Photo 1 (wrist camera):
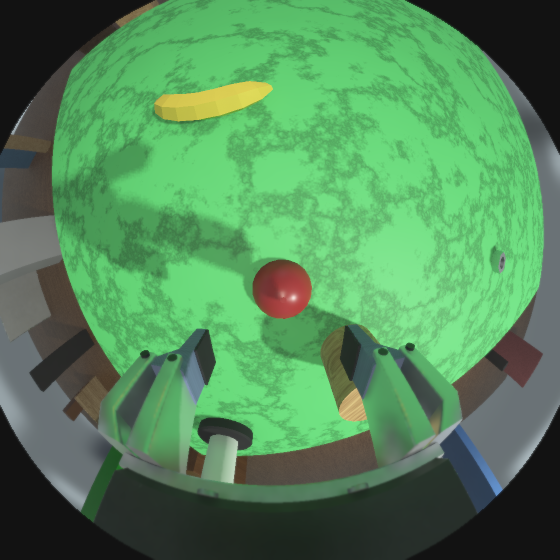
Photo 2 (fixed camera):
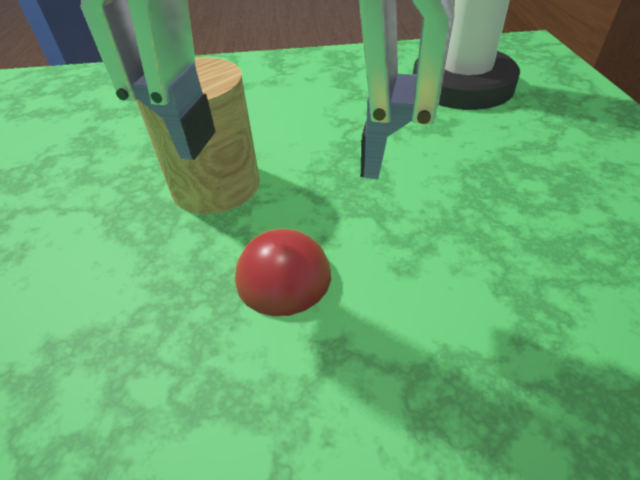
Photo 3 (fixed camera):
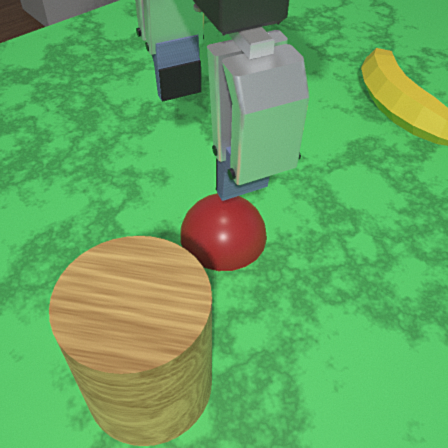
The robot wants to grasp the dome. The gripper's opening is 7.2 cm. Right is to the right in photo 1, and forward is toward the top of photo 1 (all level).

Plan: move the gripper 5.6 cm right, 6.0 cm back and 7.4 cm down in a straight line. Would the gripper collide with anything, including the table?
Yes
